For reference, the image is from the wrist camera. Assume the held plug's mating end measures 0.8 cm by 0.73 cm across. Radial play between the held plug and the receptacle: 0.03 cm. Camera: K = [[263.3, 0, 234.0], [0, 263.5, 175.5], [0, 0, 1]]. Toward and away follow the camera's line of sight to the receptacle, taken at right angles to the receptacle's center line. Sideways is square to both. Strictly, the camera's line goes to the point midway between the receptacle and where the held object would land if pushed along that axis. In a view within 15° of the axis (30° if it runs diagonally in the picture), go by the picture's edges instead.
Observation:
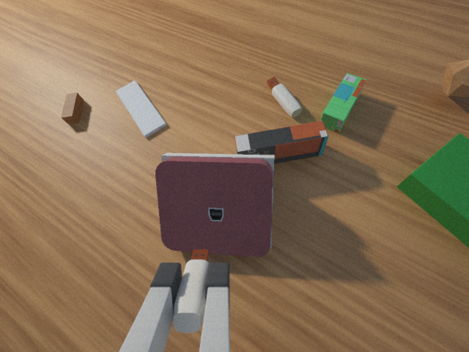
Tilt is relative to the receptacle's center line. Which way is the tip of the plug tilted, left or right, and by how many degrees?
Left, 8 degrees
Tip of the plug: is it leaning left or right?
Left.
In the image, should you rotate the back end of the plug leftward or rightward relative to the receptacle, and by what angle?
Leftward, 8°
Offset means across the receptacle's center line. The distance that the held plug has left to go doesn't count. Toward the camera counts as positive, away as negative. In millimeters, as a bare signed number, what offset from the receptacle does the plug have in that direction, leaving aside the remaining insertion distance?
-6.7
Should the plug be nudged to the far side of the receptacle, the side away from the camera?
No
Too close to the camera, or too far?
Too far.
